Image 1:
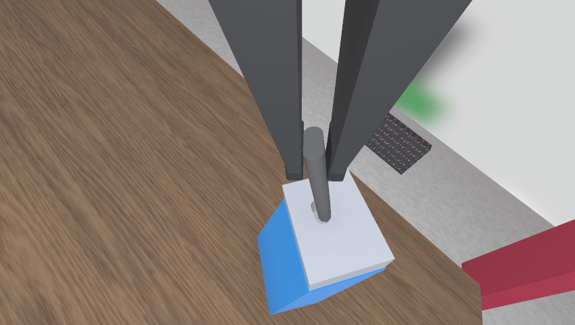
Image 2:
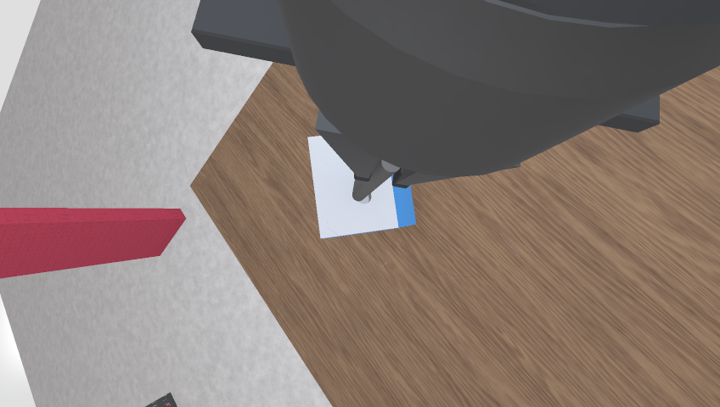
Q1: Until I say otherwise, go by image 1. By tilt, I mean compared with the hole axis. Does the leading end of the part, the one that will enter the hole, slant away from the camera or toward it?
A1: away
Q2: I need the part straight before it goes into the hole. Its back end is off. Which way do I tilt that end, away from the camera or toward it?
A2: Away from the camera.
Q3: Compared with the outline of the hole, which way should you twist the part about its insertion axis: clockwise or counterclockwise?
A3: Twist it counterclockwise.
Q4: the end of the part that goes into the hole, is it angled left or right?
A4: right
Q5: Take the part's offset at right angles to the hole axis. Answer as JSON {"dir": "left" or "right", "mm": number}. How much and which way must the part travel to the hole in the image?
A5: {"dir": "left", "mm": 3}
